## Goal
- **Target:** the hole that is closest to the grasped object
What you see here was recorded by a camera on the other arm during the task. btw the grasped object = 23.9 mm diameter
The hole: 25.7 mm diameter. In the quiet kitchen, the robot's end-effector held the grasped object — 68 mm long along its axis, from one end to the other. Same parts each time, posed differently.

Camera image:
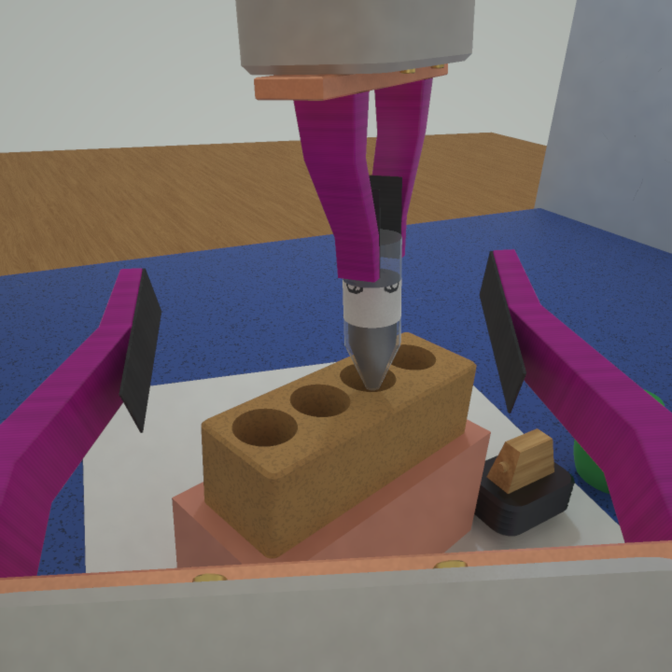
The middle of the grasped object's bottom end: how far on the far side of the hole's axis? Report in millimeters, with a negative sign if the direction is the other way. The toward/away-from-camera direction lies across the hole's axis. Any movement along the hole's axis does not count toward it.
-9.1
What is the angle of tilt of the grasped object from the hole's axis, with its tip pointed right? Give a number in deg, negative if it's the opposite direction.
5
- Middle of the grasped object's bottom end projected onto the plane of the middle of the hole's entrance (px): (372, 387)
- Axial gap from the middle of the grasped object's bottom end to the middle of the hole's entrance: 0.4 mm

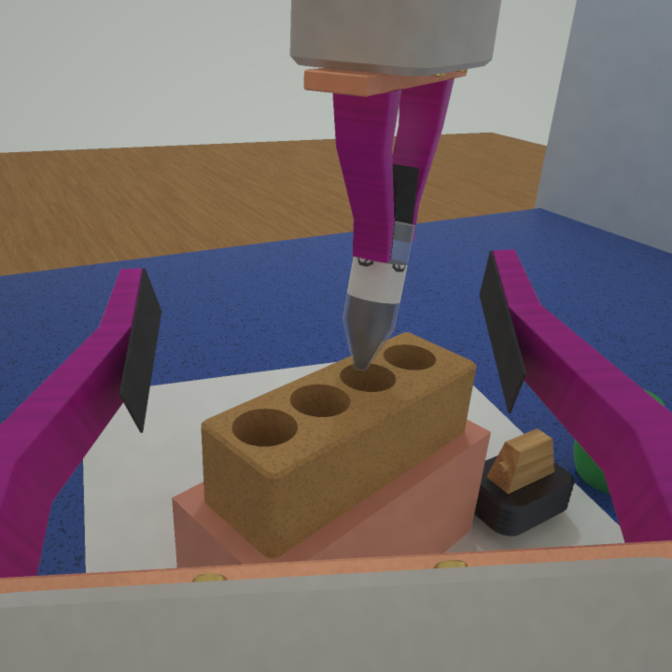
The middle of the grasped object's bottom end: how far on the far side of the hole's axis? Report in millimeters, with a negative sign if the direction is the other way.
3.9
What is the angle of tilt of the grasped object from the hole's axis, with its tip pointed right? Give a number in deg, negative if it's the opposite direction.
-5
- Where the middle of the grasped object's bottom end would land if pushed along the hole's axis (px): (359, 371)
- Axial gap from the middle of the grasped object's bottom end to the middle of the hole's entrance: 1.6 mm

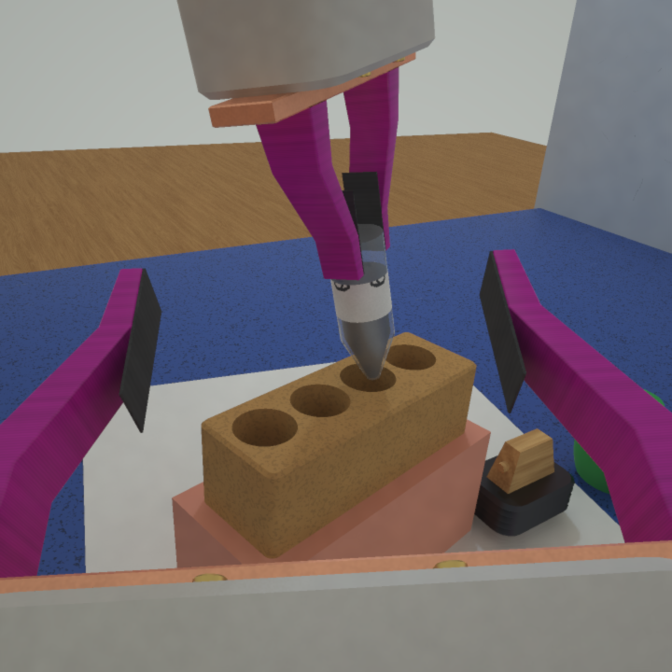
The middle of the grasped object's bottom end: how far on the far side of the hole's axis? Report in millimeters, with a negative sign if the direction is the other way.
-0.4
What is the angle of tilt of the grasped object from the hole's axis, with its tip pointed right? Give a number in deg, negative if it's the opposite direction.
12
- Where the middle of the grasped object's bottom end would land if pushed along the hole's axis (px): (373, 377)
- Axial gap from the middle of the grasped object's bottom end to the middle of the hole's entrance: 0.8 mm

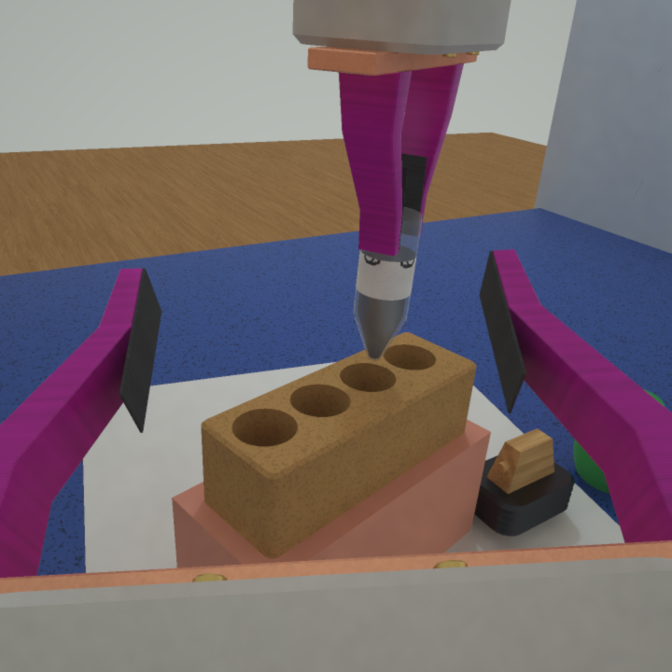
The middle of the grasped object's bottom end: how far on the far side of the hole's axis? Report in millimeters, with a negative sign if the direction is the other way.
6.8
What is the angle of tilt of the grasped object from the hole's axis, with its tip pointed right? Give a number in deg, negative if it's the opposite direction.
-2
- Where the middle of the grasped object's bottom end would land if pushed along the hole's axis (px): (372, 370)
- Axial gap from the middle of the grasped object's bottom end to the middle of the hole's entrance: 6.6 mm

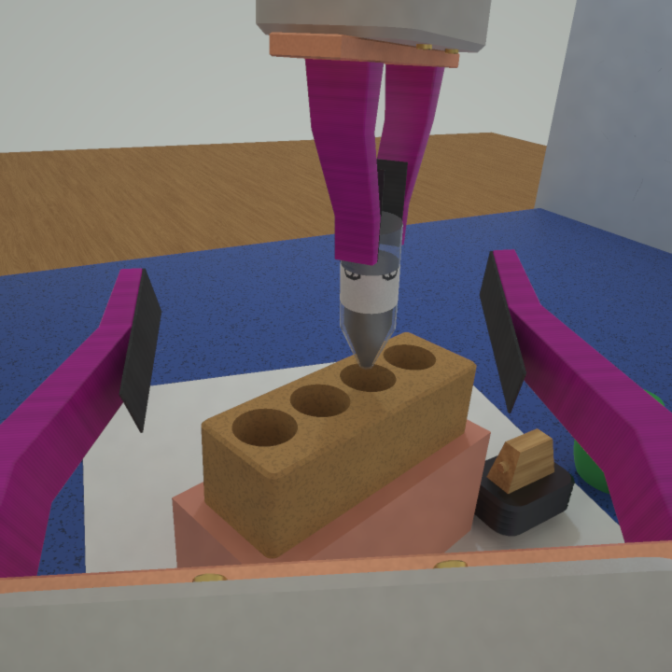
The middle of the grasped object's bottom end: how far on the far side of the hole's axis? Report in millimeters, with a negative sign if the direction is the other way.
-3.2
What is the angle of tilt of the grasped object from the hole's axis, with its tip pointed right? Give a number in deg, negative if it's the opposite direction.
2
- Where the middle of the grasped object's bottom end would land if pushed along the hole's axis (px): (364, 380)
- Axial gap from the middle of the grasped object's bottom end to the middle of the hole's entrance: 7.7 mm

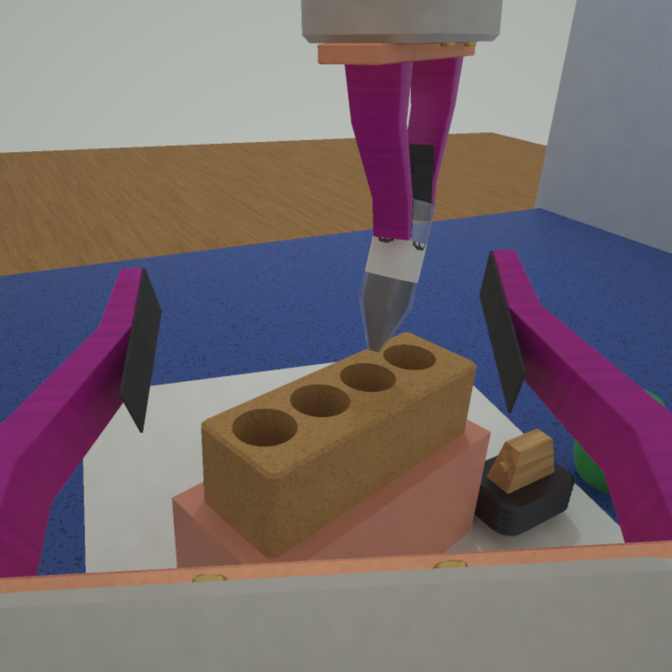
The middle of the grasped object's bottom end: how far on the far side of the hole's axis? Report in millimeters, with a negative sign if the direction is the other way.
4.8
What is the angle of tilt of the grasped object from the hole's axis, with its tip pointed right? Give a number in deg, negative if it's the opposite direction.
-7
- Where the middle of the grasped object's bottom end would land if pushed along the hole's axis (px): (372, 372)
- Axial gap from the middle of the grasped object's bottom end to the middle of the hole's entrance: 11.4 mm

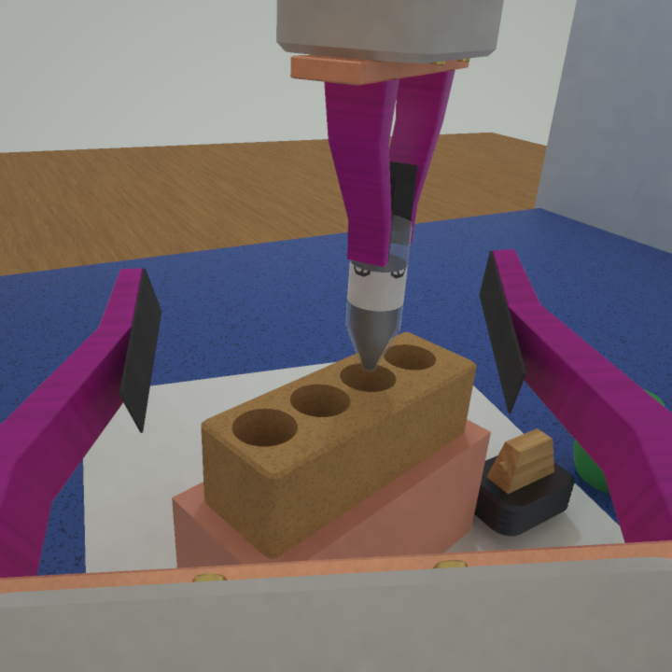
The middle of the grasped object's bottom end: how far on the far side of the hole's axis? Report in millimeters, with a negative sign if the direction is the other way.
0.0
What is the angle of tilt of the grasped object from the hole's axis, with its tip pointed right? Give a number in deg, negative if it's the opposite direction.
0
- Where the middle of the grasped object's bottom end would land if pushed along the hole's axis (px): (367, 376)
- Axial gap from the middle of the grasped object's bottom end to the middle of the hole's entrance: 4.4 mm

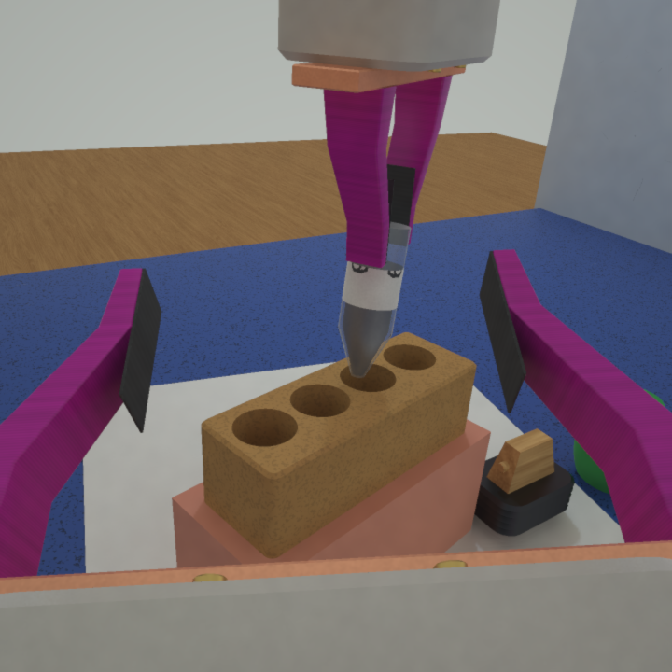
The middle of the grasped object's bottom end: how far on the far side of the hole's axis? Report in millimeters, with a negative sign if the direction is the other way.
-4.2
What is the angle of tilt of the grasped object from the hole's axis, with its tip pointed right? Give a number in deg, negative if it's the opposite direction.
-4
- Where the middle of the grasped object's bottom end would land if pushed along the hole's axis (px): (357, 380)
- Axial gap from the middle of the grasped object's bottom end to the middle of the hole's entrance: 2.8 mm
